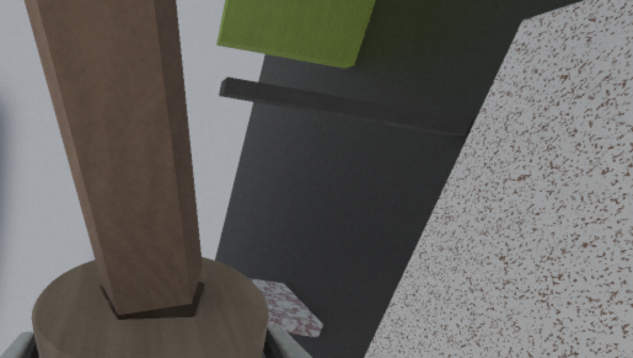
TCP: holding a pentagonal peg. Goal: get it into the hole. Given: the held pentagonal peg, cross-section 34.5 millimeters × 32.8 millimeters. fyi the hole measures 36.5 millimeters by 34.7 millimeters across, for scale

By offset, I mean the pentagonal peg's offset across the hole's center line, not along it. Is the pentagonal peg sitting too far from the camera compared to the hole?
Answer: No
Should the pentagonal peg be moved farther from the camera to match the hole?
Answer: Yes
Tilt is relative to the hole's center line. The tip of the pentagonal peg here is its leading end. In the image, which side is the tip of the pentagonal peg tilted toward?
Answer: Right
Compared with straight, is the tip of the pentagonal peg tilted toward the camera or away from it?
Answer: The tip is tilted 2° away from the camera.
